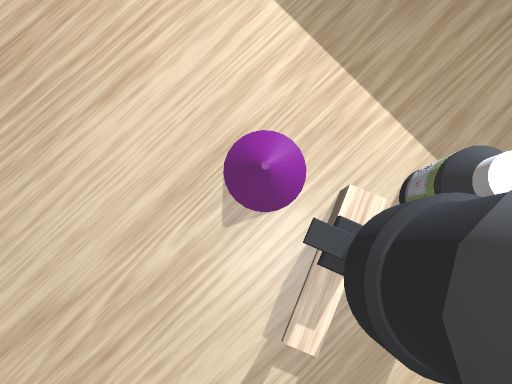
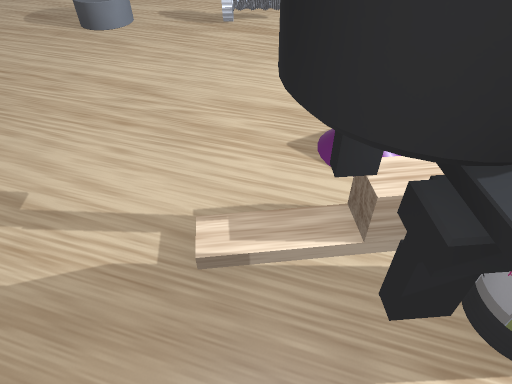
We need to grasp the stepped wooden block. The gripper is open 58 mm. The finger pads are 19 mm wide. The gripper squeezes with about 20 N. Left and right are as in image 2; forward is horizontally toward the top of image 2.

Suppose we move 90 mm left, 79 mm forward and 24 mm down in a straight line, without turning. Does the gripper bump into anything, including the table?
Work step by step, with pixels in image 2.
Path of the gripper's tip: (377, 225) to (184, 153)
Height above the table: 40 mm to 16 mm
Nothing is in the way.
Answer: No.
